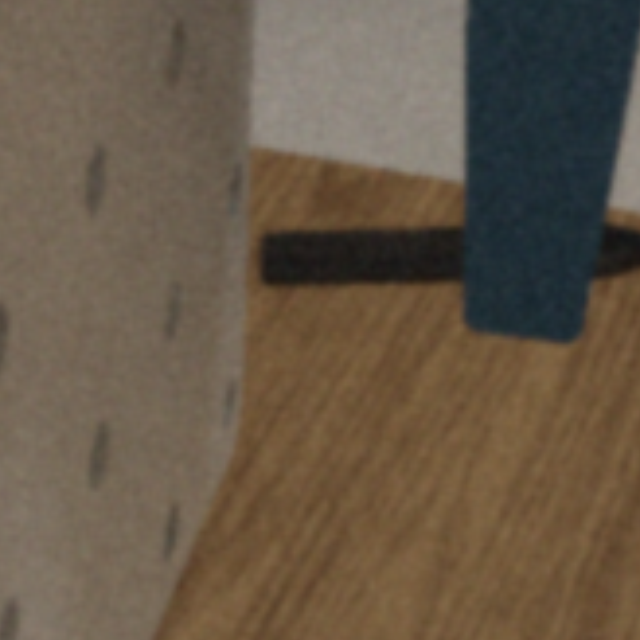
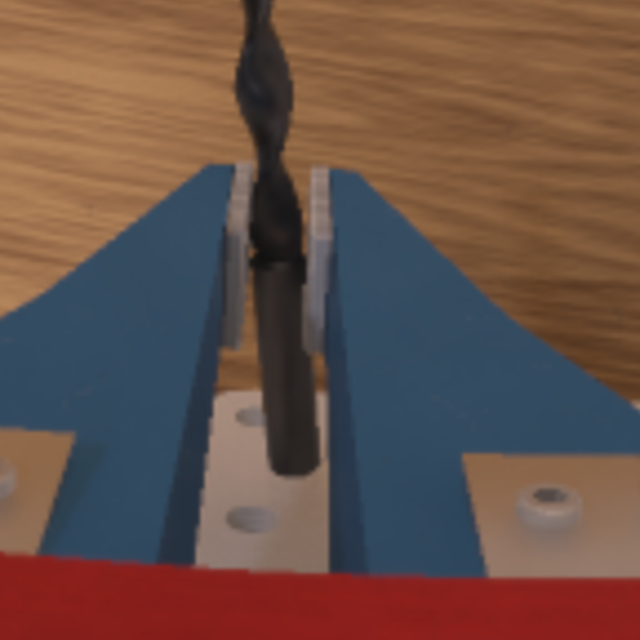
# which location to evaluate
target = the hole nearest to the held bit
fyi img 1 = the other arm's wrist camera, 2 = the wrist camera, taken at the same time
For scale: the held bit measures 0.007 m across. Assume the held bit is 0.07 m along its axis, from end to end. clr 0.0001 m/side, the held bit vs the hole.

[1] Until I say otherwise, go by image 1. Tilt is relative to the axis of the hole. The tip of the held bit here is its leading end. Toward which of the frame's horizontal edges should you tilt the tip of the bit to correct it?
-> Toward the top edge

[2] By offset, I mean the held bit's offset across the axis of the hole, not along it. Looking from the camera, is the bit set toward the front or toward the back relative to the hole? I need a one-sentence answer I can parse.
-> It is set toward the front.

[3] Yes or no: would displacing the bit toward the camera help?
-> No

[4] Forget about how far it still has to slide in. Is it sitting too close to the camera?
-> Yes

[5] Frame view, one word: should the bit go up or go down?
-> up

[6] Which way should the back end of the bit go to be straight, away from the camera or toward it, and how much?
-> Toward the camera, 3 degrees.
